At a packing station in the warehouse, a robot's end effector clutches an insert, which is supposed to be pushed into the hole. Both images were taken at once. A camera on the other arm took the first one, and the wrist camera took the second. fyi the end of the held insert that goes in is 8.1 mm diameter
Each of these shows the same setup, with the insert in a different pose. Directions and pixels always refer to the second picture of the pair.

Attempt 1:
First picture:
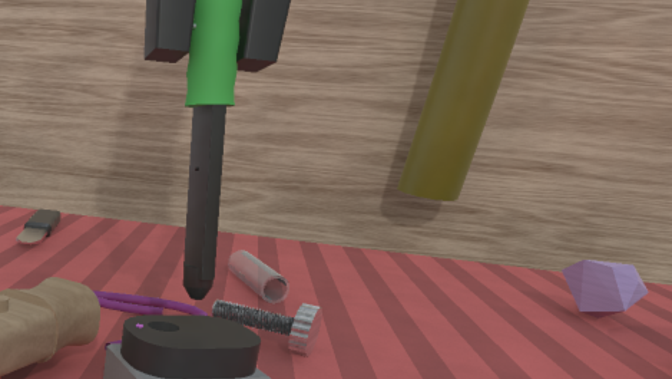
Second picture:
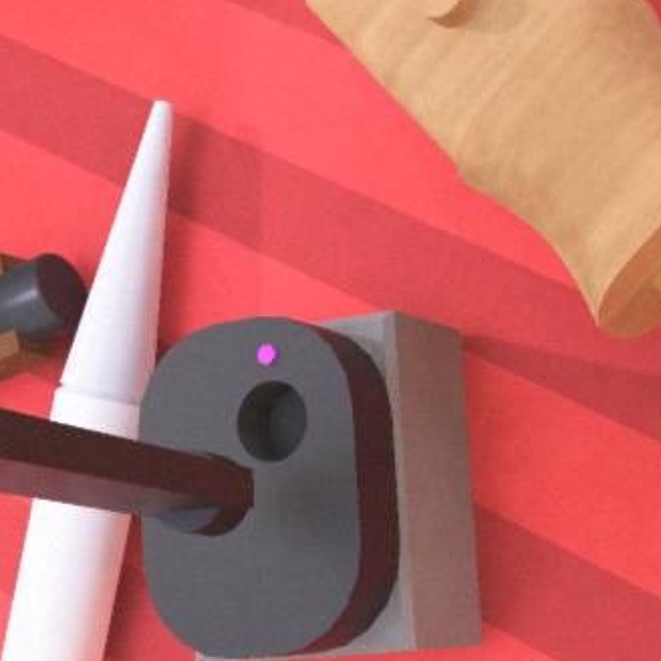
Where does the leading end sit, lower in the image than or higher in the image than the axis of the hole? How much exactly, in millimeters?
Lower, 9 mm
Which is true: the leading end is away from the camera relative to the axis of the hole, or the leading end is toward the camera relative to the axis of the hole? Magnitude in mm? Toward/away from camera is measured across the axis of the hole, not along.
Toward, 2 mm
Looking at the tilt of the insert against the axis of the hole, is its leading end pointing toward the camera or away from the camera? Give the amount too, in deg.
Away, 5.6°
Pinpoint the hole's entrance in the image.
(271, 421)
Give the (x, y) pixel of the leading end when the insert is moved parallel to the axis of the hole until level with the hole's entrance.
(275, 503)
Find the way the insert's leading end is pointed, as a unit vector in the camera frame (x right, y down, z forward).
[0.29, 0.13, 0.95]
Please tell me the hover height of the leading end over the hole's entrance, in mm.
8 mm

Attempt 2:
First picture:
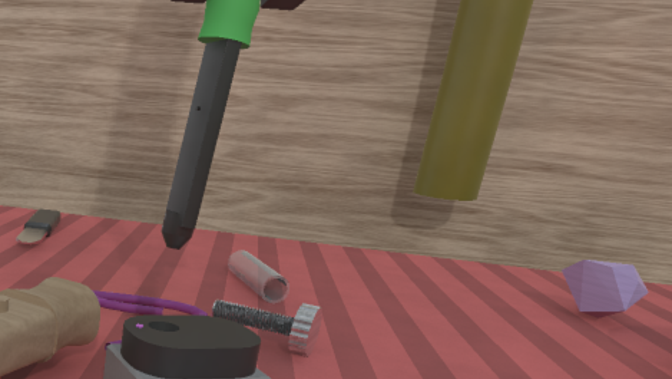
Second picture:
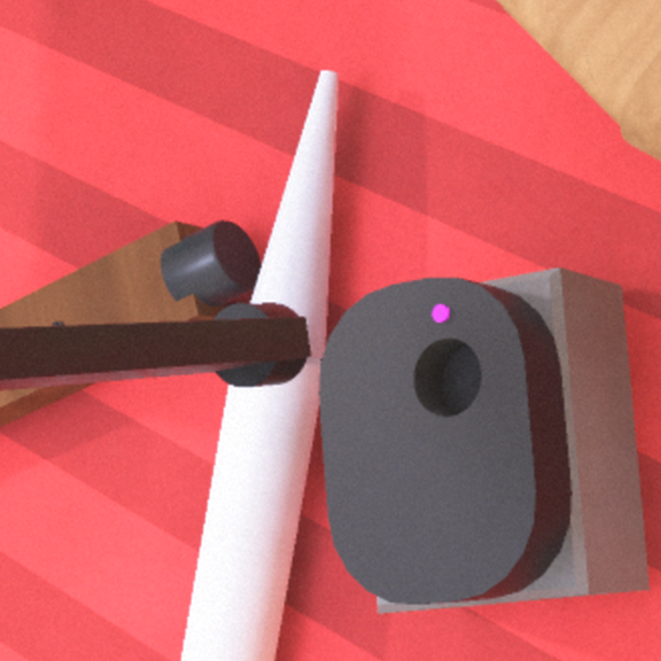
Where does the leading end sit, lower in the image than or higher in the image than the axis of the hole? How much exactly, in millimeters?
Higher, 1 mm
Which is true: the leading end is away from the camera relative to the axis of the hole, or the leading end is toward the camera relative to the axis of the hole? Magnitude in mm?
Away, 4 mm
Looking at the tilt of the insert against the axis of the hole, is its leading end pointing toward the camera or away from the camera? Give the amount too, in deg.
Away, 4.9°
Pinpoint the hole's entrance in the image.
(447, 377)
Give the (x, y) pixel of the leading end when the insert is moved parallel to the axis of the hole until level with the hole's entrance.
(416, 362)
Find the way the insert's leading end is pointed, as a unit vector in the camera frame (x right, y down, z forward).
[0.40, -0.08, 0.92]
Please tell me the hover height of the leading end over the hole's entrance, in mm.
23 mm

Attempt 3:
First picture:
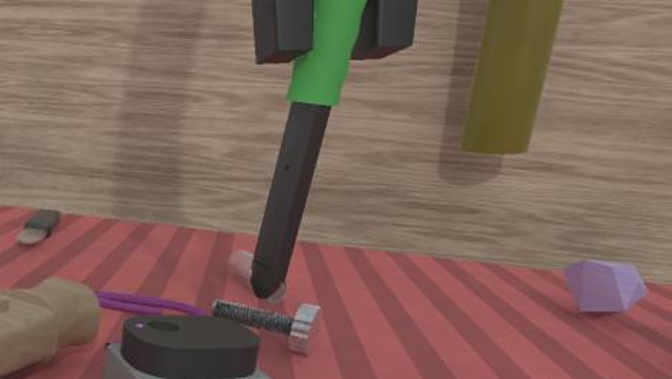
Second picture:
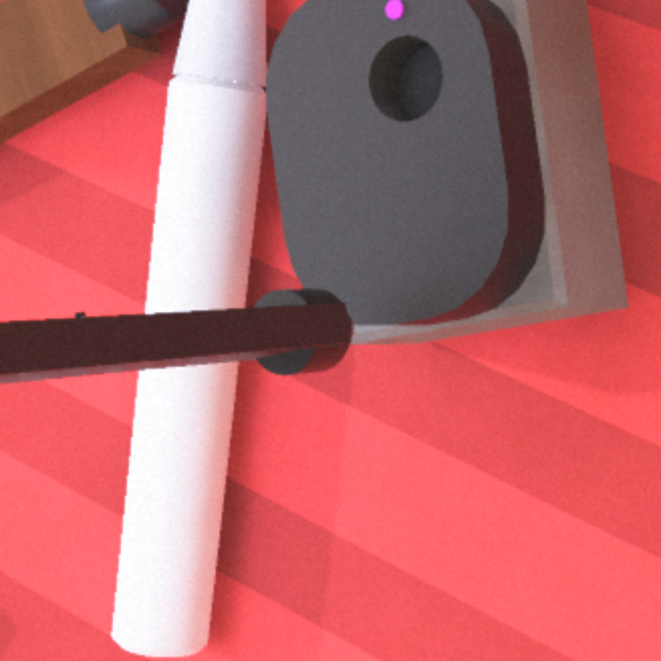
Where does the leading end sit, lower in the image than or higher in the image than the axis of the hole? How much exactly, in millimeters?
Lower, 26 mm
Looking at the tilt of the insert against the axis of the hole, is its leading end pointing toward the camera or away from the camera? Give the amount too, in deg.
Toward, 3.2°
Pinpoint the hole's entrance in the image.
(405, 78)
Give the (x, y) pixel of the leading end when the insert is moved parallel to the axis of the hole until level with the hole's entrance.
(392, 327)
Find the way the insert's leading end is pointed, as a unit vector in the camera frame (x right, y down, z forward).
[0.47, -0.10, 0.88]
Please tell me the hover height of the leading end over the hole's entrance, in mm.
10 mm

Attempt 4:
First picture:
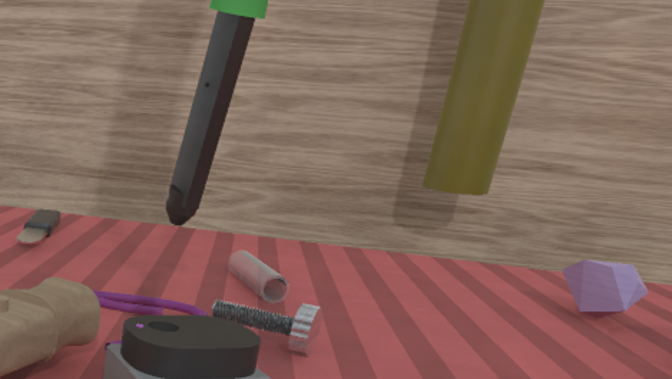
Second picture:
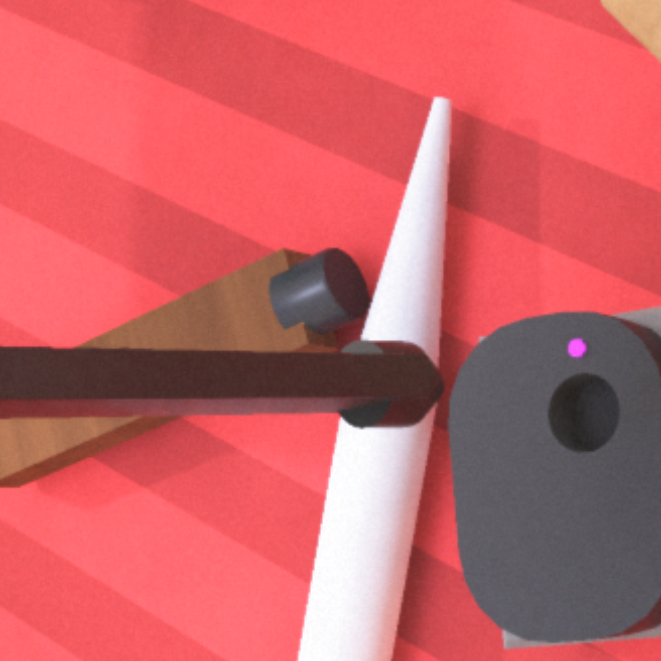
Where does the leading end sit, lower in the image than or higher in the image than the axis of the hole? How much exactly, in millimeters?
Higher, 1 mm
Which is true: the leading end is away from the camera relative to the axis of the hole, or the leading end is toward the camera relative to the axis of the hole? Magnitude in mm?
Away, 2 mm
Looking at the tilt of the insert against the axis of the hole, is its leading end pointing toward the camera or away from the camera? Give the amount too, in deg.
Toward, 11.6°
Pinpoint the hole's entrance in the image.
(583, 412)
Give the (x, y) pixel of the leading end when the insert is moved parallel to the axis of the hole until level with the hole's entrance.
(569, 404)
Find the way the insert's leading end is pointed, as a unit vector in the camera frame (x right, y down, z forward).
[0.63, -0.02, 0.78]
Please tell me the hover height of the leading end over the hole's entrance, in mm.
29 mm
